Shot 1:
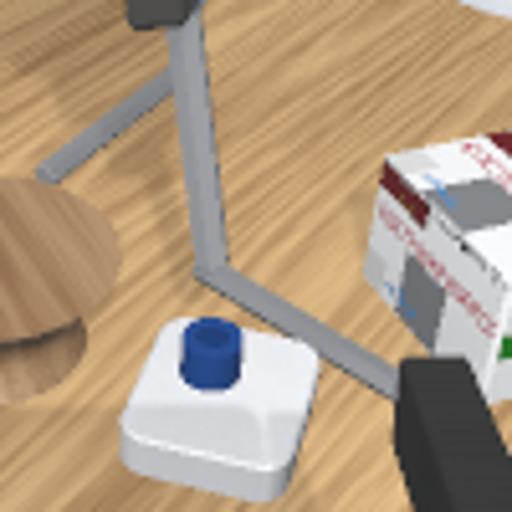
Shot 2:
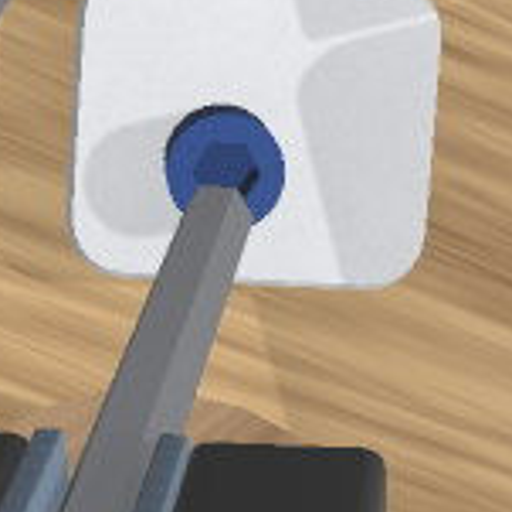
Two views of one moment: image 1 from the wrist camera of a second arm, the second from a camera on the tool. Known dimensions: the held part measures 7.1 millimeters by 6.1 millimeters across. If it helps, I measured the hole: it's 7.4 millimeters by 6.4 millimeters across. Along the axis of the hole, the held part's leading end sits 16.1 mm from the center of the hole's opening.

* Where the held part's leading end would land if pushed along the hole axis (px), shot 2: (209, 189)
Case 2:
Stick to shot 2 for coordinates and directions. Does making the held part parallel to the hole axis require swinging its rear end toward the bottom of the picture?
No
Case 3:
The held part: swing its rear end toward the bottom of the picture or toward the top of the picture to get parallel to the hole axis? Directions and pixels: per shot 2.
Up
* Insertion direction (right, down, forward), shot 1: [-0.04, 0.76, 0.65]
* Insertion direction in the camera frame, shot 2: [-0.19, -0.14, 0.97]
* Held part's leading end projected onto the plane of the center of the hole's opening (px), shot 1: (207, 330)
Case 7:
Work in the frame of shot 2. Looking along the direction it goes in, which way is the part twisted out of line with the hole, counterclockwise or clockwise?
It's twisted 5° counterclockwise out of line.
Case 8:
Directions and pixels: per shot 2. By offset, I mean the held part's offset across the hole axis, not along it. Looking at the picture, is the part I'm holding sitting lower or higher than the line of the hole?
lower
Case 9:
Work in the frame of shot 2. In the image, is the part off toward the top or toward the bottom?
Bottom
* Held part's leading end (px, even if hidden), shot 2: (218, 214)
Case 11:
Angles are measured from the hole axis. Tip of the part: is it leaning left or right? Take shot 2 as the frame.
Right.
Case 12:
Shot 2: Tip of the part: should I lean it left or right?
Left.
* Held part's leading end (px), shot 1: (212, 266)
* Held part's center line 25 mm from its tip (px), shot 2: (175, 327)
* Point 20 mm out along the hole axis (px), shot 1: (221, 257)
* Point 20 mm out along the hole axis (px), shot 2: (240, 204)
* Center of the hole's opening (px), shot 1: (213, 336)
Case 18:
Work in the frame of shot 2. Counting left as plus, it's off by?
1.8 mm
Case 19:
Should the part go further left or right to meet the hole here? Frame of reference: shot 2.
right
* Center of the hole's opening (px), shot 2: (226, 173)
